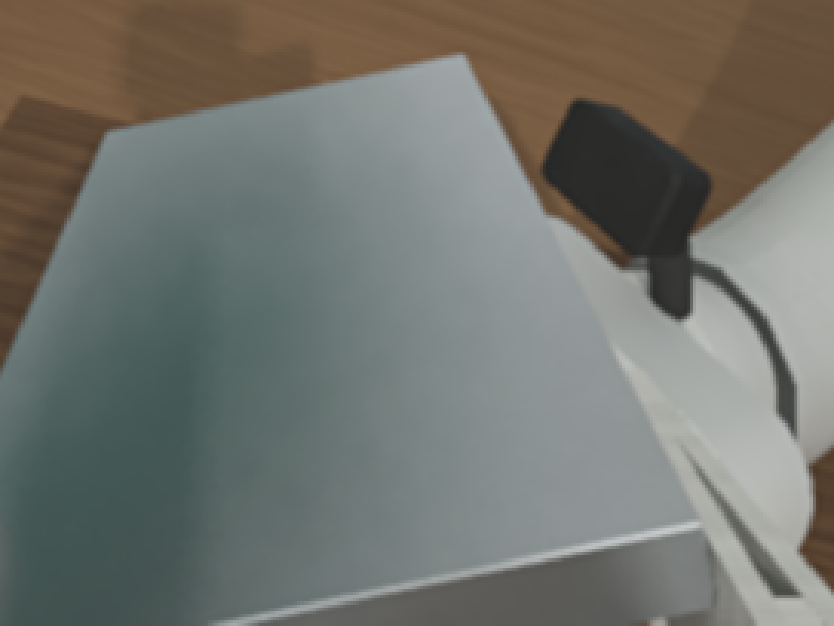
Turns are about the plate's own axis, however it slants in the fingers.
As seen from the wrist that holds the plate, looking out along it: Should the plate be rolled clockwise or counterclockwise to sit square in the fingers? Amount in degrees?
clockwise, 12.5°

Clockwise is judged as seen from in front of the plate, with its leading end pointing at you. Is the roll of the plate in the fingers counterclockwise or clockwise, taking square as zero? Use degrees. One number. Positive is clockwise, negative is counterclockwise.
12.5
